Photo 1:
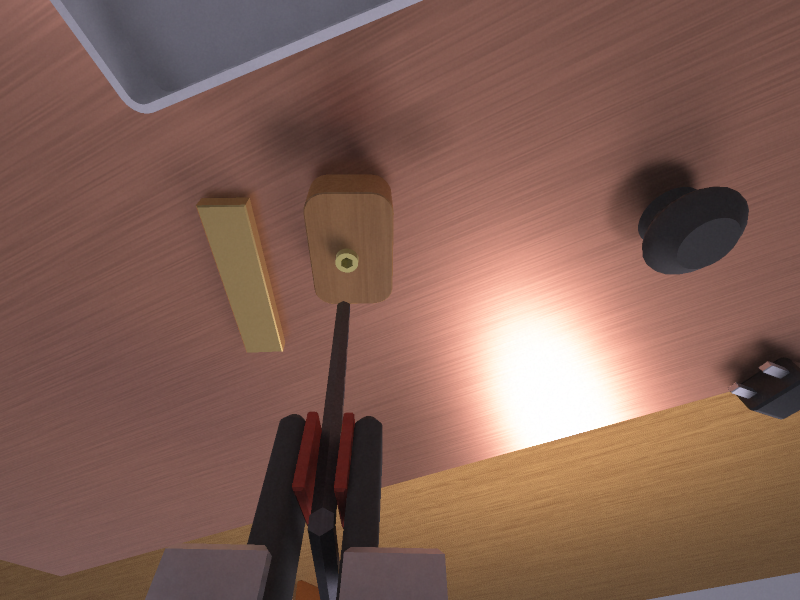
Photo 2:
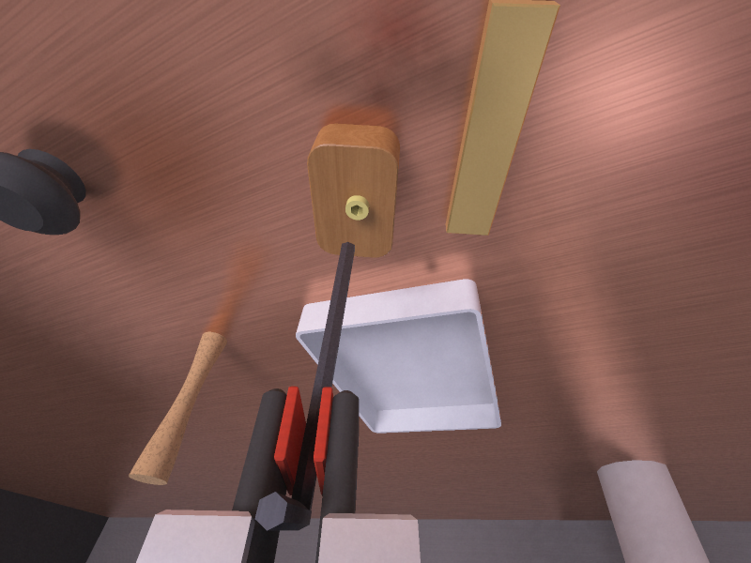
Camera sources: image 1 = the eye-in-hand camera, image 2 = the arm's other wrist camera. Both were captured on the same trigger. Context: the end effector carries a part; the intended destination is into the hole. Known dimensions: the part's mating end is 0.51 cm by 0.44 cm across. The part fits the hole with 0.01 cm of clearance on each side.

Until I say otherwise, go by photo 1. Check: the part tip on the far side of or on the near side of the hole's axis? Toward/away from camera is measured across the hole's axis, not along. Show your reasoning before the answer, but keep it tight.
Photo 1: tip at (343, 306), hole at (346, 263)
Photo 2: tip at (348, 246), hole at (356, 210)
Let g be the gap along the axis, d the offset away from photo 1's camera, and s the offset to the right in photo 1
s ≈ 0.2 mm
In photo 1 it looks 15.5 mm out along the axis: 0.55 g + 0.83 d = 15.5
In photo 2 it looks 12.3 mm out along the axis: 0.58 g - 0.81 d + 0.04 s = 12.3
Solving: g = 24.6 mm, d = 2.4 mm
=> far side
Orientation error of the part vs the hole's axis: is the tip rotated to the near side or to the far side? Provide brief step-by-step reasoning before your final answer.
If it were straight, the part would be seen about 40° from end-on
It's seen about 31° from end-on
Its back end leans 40 - 31 = 9° to the near side, so its tip points to the far side
=> far side
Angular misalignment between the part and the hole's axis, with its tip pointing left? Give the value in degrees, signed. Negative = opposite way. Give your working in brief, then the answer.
Tip at (343, 306)
50 mm back along its center line: (333, 412)
If it were straight, that would be at (334, 432)
The difference has a component of 2.0 px left
At about 4.06 px/mm, that's 2.0 / 4.06 = 0.5 mm
Its back end leans asin(0.5 / 50) = 1° that way, so its tip points right
=> -1
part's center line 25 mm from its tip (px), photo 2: (337, 308)
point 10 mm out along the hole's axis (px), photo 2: (353, 226)
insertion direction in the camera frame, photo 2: [0.08, -0.72, 0.69]
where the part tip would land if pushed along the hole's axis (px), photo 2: (357, 205)
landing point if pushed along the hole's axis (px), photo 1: (346, 268)
